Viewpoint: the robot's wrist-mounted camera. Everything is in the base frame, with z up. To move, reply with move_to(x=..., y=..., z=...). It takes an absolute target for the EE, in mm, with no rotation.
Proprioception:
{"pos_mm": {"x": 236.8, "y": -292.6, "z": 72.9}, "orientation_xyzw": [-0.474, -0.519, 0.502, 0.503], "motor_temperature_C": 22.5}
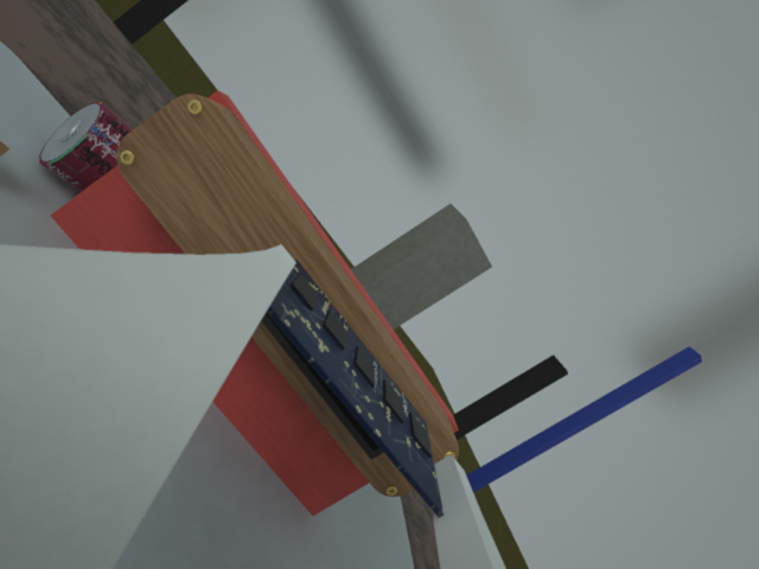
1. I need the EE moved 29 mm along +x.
move_to(x=265.8, y=-292.6, z=72.9)
